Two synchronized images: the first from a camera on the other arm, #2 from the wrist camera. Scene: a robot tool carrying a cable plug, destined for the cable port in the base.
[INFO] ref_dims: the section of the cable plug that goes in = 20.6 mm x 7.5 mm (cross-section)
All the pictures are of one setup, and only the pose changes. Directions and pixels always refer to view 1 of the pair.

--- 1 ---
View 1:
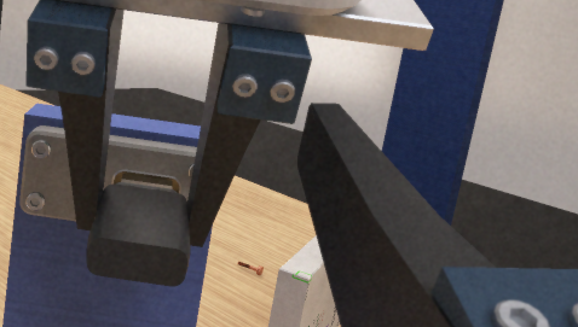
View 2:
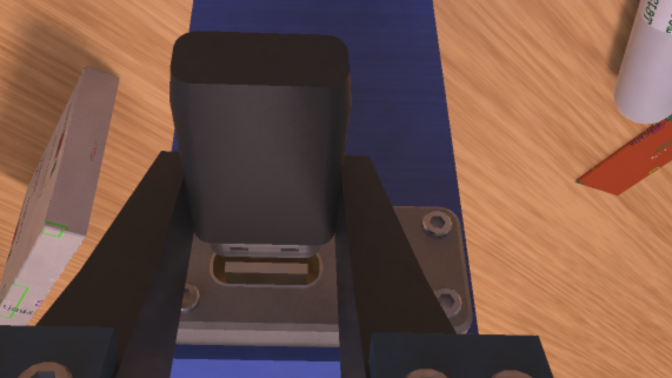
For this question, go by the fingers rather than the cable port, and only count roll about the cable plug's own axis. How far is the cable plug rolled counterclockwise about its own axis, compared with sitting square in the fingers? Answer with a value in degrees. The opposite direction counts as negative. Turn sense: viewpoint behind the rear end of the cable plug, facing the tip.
0
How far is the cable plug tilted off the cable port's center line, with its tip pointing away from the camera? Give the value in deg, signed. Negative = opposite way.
0
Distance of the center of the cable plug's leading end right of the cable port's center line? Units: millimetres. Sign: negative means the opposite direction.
0
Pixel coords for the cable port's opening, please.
(146, 186)
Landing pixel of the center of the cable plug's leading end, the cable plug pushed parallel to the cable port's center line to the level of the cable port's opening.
(146, 186)

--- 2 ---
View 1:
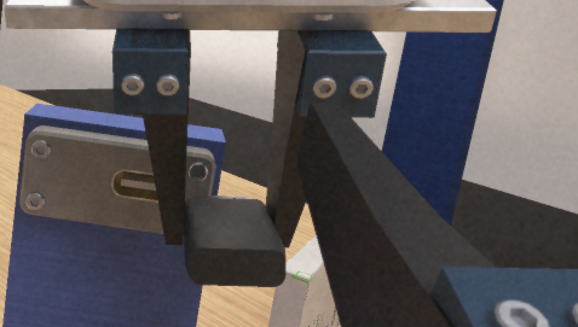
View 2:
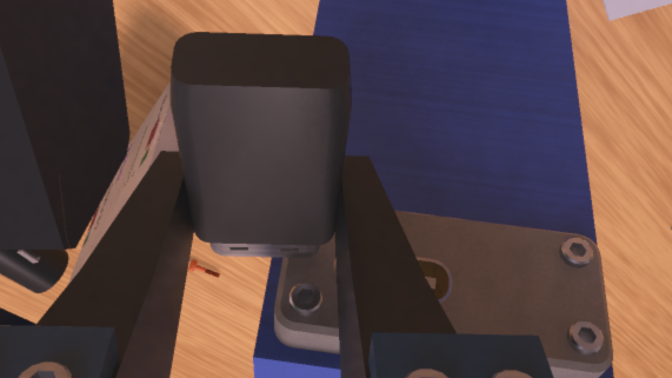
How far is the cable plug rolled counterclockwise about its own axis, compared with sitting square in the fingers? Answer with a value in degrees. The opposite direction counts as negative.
0
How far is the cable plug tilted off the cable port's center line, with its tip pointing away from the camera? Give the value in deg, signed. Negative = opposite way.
2
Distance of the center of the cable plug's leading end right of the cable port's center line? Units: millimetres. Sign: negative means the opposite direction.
23
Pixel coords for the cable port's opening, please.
(146, 186)
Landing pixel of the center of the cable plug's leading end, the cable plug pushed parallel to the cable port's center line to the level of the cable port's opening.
(221, 203)

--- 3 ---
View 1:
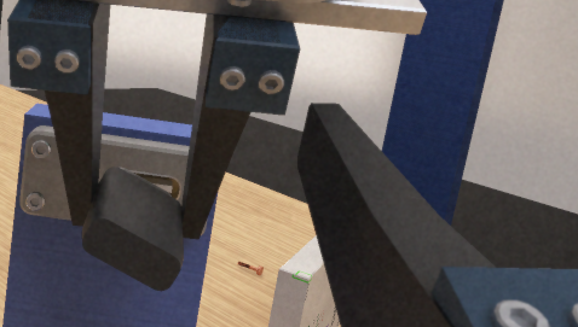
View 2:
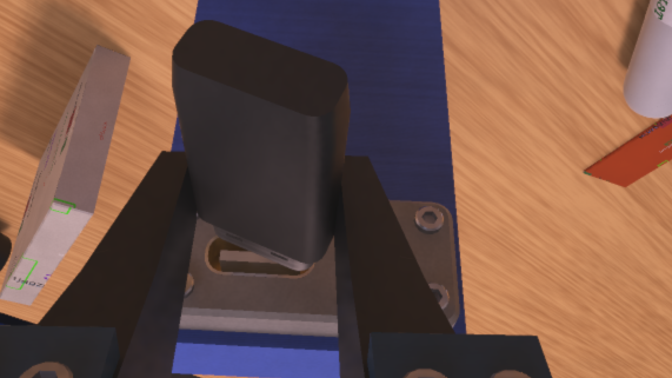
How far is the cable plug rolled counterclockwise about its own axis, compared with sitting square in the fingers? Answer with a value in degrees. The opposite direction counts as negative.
-24
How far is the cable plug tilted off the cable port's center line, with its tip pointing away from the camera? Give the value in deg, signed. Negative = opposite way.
0
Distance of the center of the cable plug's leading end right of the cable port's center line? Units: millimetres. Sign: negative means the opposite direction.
-2
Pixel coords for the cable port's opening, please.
(146, 186)
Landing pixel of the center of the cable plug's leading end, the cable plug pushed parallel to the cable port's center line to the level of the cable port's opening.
(142, 178)

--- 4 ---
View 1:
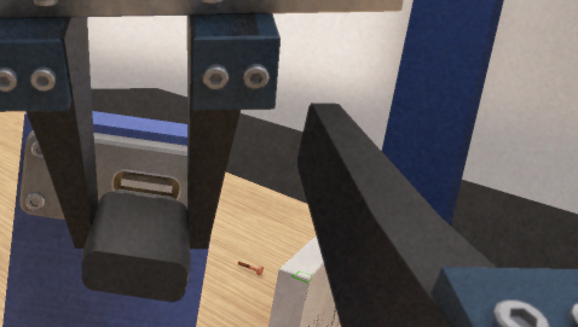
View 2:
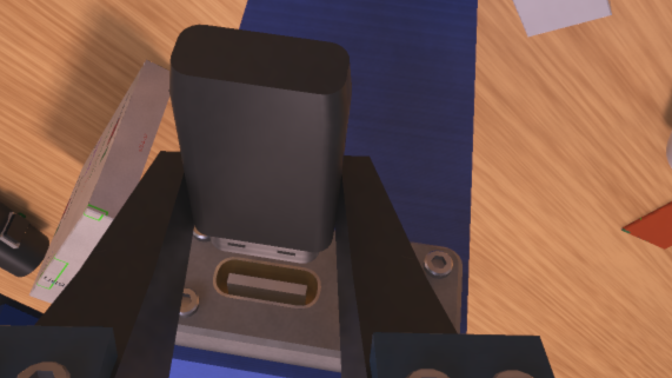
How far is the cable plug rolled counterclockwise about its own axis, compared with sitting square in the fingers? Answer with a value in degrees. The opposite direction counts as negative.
-9
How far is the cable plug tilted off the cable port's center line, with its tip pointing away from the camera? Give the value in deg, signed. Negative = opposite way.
0
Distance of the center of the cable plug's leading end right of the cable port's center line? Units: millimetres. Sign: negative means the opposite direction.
0
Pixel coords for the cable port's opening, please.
(146, 186)
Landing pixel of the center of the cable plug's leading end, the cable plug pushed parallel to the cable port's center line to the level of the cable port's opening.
(146, 186)
